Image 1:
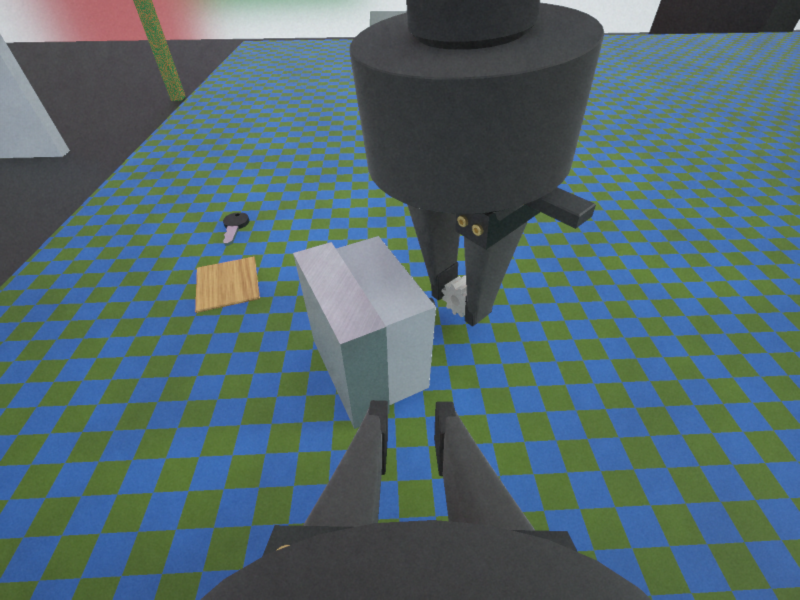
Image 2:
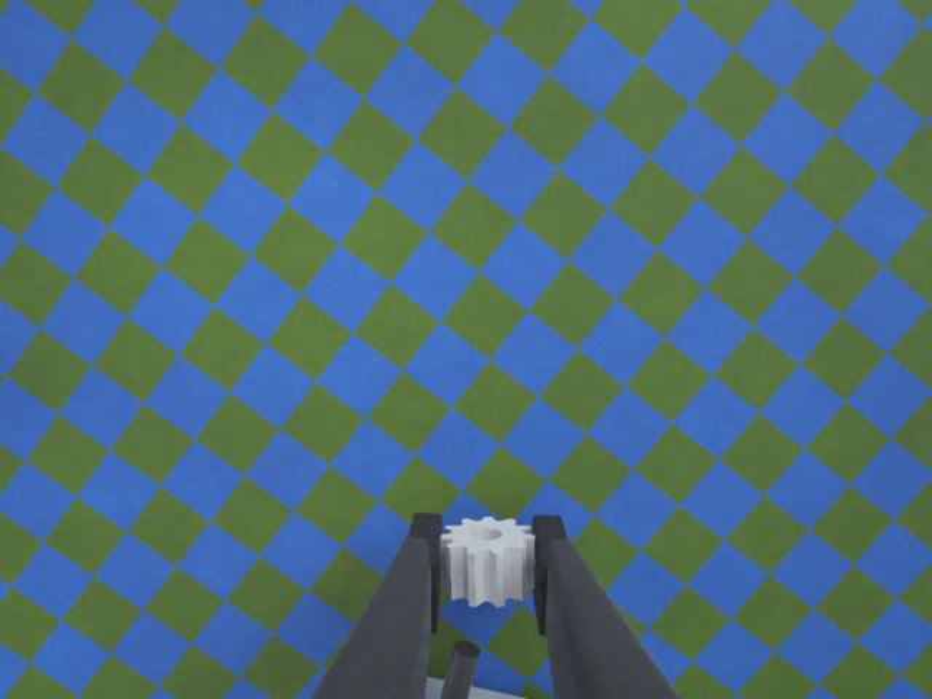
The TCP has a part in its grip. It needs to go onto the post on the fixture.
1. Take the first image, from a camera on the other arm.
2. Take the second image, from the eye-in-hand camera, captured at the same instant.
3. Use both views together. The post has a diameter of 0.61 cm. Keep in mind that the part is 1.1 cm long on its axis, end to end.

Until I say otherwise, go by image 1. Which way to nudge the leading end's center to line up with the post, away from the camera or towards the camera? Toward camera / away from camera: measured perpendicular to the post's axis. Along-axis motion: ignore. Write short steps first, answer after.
Image 1: leading end at [455, 300], post at [432, 302]
Image 2: leading end at [488, 583], post at [466, 648]
Let g be the gap along the axis, d the offset away from image 1's camera, and s the offset downward in image 1
s ≈ 3.4 mm
In image 1 it looks 12.3 mm out along the axis: 0.92 g - 0.39 d = 12.3
In image 2 it looks 1.0 mm across the axis (right is positive): -0.75 d + 0.66 s = 1.0
Solving: g = 14.1 mm, d = 1.7 mm
Final answer: towards

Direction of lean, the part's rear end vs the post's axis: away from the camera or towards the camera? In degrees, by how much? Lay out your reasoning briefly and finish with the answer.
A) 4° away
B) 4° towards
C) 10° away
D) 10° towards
Leading end at [455, 300]
10 mm back along its center line: [466, 293]
If it were straight, that would be at [469, 295]
The difference has a component of 1.5 px away from the camera
At about 0.83 px/mm, that's 1.5 / 0.83 = 1.8 mm
Its rear end leans asin(1.8 / 10) = 10° that way, so its leading end points towards the camera
Final answer: C

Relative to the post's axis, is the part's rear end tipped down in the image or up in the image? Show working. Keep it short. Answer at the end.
Leading end at [455, 300]
10 mm back along its center line: [466, 293]
If it were straight, that would be at [469, 295]
The difference has a component of 3.1 px up in the image
At about 1.72 px/mm, that's 3.1 / 1.72 = 1.8 mm
Its rear end leans asin(1.8 / 10) = 10° that way, so its leading end points down in the image
Final answer: up
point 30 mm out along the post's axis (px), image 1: [477, 285]
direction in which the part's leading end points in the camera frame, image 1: [-0.75, 0.45, -0.49]
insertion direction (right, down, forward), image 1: [-0.89, 0.32, -0.32]
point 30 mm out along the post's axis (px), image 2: [499, 522]
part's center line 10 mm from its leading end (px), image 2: [487, 540]
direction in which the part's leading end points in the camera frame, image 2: [0.02, 0.99, 0.11]
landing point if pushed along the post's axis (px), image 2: [473, 640]
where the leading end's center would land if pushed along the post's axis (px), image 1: [433, 308]
